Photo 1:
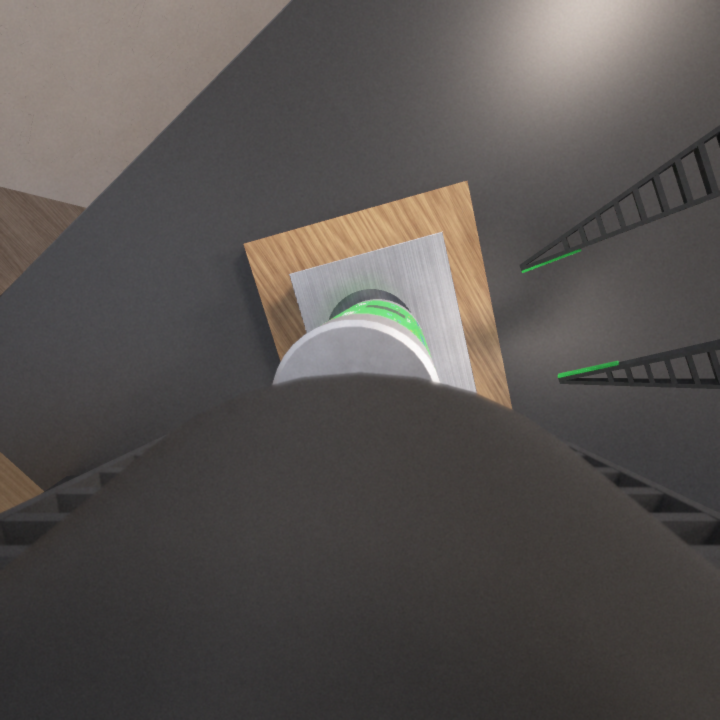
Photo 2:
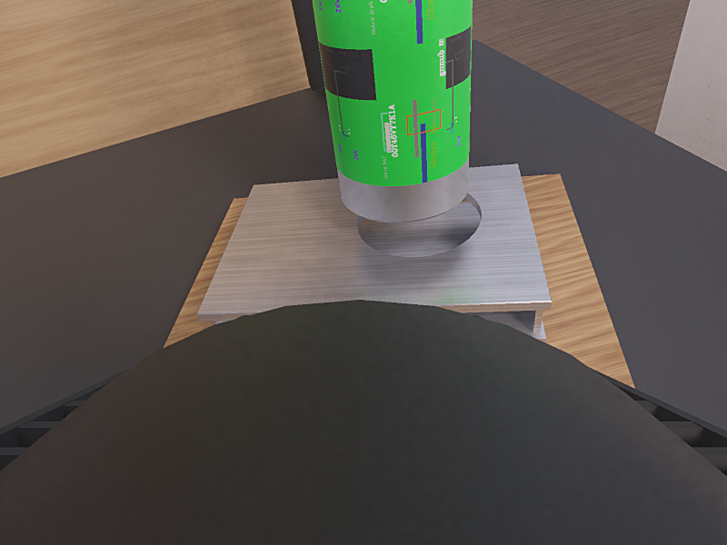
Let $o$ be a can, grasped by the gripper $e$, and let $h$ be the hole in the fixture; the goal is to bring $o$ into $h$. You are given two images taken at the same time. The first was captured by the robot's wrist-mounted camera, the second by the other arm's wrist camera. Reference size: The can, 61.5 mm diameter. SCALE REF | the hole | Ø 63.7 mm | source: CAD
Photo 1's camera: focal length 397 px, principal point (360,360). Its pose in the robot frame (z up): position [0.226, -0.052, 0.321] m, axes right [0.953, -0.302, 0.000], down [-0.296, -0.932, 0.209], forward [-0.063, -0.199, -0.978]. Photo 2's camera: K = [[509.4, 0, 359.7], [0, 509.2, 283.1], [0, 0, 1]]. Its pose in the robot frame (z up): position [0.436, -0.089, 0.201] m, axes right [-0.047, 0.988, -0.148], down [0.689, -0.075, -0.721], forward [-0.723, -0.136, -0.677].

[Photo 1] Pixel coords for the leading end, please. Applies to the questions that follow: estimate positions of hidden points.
(377,345)
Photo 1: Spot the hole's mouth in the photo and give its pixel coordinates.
(371,334)
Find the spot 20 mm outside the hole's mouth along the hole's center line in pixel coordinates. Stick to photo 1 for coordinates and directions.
(371,339)
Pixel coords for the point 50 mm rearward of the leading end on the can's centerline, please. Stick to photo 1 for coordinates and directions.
(371,361)
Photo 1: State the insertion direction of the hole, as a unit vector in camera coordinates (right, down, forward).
[0.00, -0.21, 0.98]
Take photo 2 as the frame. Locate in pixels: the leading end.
(404,192)
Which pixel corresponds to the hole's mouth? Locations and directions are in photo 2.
(417,216)
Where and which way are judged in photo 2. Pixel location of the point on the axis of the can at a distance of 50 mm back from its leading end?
(397,88)
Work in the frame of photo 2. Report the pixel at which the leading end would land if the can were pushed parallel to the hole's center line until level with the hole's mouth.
(407,220)
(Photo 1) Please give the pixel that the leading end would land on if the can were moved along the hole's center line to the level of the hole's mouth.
(376,341)
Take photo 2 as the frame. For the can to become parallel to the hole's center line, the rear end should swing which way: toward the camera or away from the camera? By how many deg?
toward, 6°
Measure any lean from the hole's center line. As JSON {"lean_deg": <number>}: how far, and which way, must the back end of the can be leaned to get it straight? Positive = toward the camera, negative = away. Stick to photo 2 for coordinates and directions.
{"lean_deg": 6}
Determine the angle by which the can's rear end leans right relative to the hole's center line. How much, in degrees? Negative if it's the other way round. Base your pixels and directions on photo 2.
2
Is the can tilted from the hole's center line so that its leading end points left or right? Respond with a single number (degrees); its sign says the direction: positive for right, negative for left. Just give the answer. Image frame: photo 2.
-2
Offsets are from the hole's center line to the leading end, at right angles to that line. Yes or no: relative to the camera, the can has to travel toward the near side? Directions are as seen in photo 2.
No
